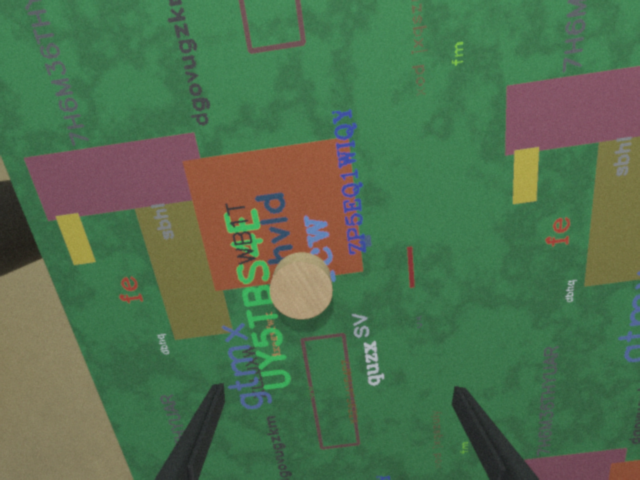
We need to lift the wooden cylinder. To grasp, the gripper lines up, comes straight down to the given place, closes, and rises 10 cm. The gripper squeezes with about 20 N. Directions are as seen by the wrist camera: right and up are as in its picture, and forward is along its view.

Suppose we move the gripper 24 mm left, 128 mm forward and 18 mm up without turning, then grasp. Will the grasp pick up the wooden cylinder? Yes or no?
No
